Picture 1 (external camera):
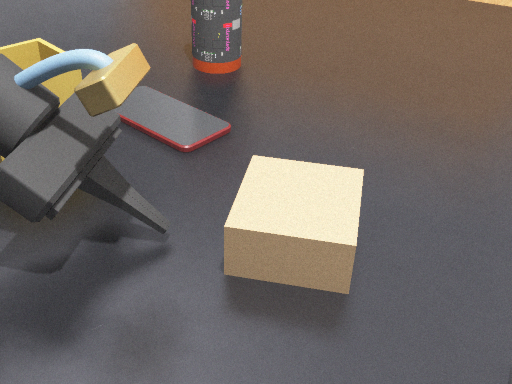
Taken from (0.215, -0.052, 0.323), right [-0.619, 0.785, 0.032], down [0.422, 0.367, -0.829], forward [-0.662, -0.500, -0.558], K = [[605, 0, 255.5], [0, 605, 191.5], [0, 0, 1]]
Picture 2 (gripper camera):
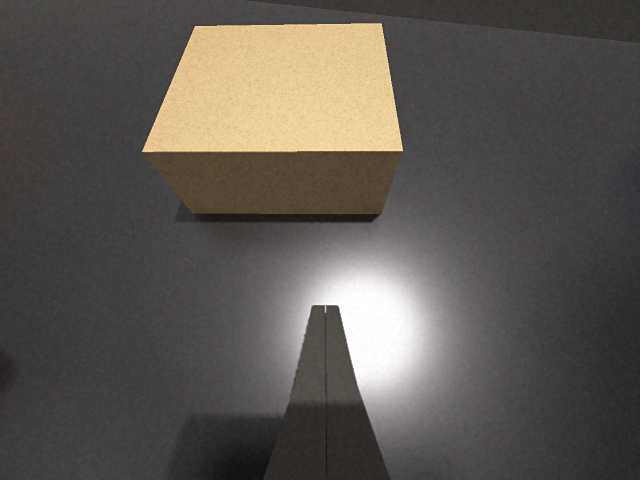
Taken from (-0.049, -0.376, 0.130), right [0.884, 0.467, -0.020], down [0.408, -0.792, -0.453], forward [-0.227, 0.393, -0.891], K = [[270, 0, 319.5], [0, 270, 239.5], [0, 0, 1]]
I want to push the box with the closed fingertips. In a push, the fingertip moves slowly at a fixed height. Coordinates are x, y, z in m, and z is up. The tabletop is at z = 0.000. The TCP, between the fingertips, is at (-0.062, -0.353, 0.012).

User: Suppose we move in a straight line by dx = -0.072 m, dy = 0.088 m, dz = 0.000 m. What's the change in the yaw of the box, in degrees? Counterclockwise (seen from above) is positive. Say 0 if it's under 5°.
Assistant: 0

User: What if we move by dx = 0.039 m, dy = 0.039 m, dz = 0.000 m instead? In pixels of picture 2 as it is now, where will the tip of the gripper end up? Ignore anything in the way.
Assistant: (439, 271)

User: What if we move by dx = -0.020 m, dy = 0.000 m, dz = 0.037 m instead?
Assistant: (272, 255)

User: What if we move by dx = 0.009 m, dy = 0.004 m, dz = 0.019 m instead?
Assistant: (350, 298)
